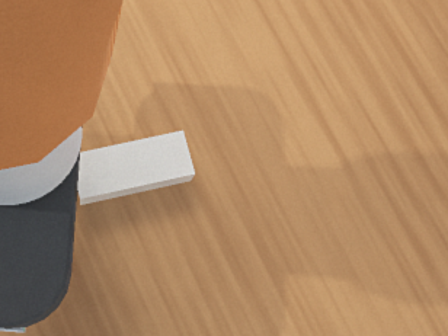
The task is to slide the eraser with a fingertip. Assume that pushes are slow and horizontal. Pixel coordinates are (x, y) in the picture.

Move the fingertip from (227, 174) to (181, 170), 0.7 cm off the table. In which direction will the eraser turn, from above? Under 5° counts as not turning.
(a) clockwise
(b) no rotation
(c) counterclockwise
b
